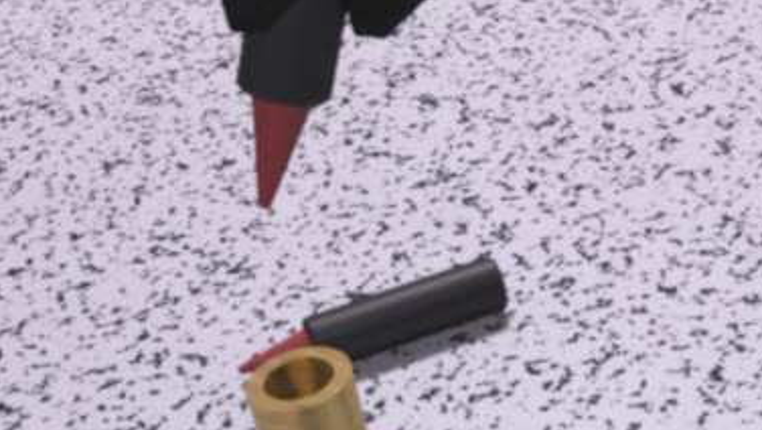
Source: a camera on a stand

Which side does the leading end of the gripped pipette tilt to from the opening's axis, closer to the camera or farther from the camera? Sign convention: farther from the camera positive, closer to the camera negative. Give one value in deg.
-8

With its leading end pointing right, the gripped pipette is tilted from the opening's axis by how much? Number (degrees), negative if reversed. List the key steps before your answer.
Leading end at [264, 207]
30 mm back along its center line: [292, 42]
If it were straight, that would be at [224, 52]
The difference has a component of 68.7 px right
At about 6.03 px/mm, that's 68.7 / 6.03 = 11.4 mm
Its back end leans asin(11.4 / 30) = 22° that way, so its leading end points left
=> -22

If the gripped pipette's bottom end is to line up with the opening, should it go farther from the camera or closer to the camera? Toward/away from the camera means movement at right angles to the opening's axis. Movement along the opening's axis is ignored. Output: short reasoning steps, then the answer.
Leading end at [264, 207], opening at [298, 378]
Gap along the axis ≈ 31.5 mm
Pushed straight in, it lands at [302, 354]
Its miss has a component of 22.4 px farther from the camera
Scale that way ≈ 3.02 px/mm
Offset = 22.4 / 3.02 = 7.4 mm
=> closer
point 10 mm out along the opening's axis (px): [286, 332]
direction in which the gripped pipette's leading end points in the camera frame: [-0.21, 0.95, 0.25]
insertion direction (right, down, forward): [0.12, 0.87, 0.47]
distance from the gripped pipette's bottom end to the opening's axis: 7.6 mm
